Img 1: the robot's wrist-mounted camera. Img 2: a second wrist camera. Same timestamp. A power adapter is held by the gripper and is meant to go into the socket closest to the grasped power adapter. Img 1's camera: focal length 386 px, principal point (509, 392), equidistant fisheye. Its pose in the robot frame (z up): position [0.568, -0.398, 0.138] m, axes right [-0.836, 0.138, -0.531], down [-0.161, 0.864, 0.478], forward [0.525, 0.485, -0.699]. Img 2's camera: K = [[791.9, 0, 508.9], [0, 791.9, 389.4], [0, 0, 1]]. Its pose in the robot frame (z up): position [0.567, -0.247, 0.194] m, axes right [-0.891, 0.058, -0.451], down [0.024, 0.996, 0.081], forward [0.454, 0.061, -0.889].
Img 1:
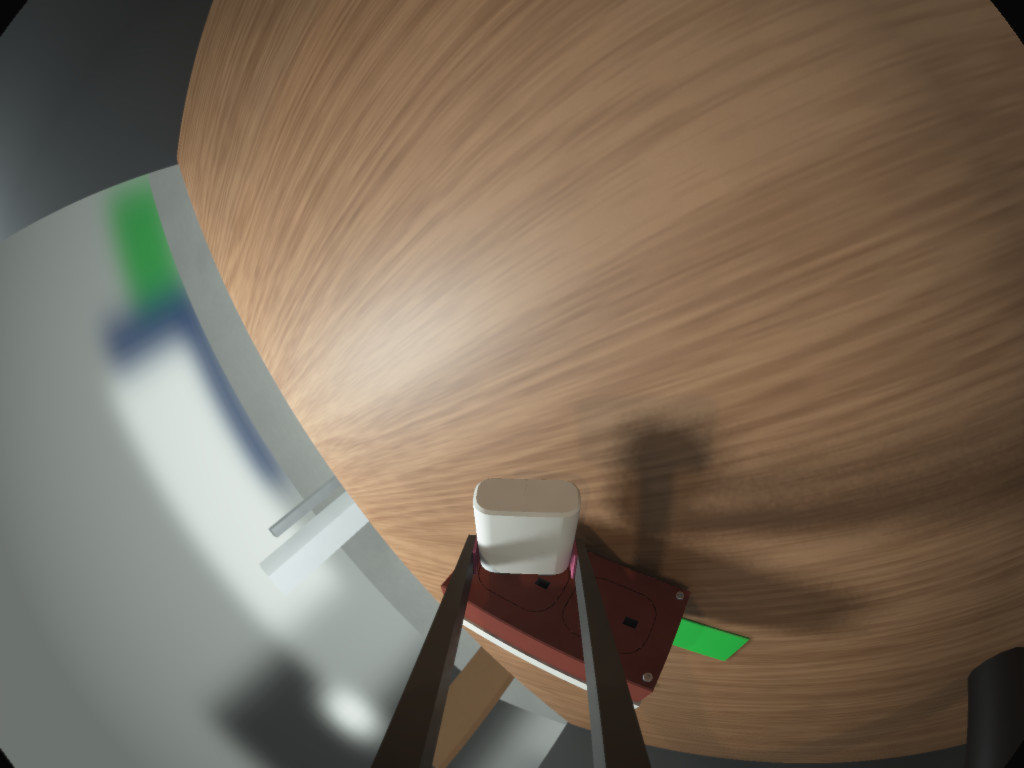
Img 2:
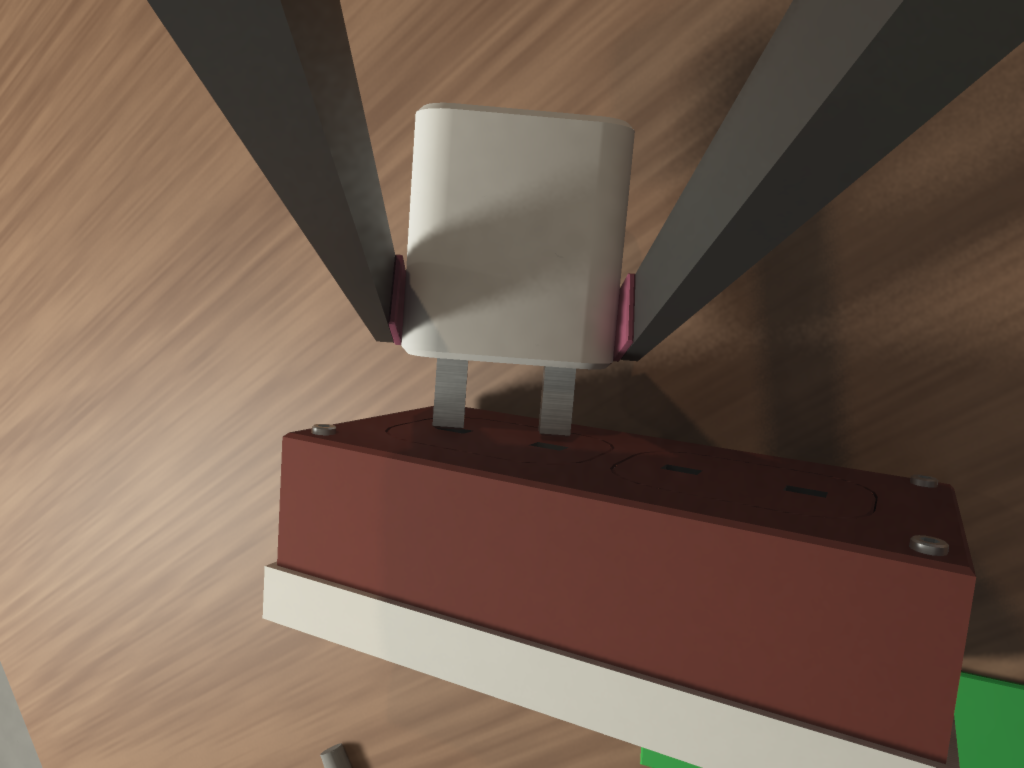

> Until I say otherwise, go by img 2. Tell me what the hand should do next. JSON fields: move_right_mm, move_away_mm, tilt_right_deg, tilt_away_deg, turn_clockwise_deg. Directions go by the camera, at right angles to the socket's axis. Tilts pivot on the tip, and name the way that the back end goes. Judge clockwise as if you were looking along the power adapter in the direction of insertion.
{"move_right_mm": -0.1, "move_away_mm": -0.1, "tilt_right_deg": 0, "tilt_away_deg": 0, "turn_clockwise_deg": 29}
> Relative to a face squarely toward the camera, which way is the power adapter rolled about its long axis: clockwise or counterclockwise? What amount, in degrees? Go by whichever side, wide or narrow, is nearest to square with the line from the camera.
2 degrees counterclockwise
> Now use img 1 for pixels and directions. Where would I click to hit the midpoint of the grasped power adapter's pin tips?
(524, 572)
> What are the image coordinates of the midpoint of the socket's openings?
(524, 573)
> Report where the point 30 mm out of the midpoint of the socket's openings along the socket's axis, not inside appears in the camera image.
(525, 542)
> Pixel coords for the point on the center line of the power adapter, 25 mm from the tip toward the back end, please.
(525, 546)
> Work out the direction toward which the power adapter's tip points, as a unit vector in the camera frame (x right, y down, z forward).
[0.01, 0.83, 0.56]
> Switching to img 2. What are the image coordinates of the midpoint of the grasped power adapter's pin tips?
(501, 431)
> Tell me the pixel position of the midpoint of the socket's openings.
(500, 437)
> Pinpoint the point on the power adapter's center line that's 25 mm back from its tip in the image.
(510, 310)
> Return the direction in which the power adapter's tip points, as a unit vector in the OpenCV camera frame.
[-0.08, 0.99, 0.13]
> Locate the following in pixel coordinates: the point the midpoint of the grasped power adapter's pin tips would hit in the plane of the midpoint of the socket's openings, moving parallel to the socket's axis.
(500, 437)
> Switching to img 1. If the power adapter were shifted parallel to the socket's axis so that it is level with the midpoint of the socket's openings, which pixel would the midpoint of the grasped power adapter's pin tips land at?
(524, 573)
